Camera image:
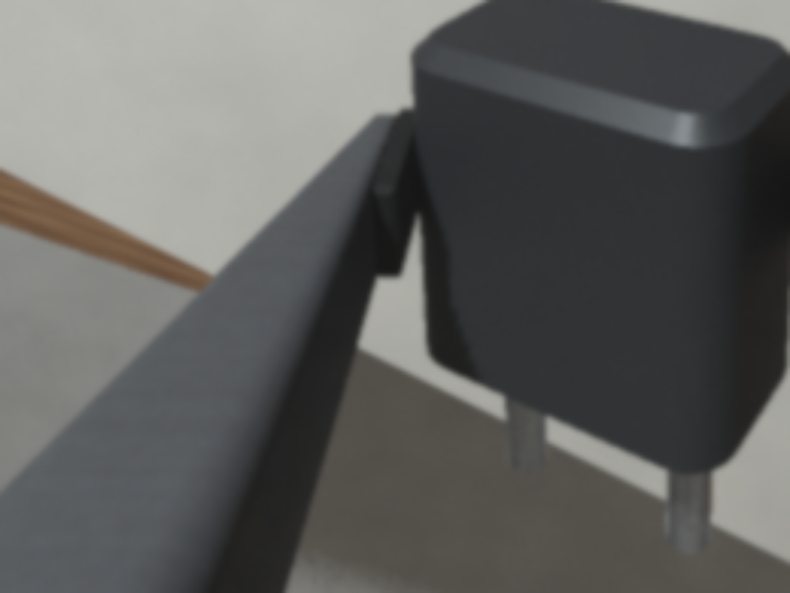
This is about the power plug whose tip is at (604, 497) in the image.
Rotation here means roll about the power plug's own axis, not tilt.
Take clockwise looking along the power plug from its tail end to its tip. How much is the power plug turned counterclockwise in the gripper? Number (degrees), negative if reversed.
-31

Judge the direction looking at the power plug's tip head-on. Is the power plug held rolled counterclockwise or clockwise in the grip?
counterclockwise
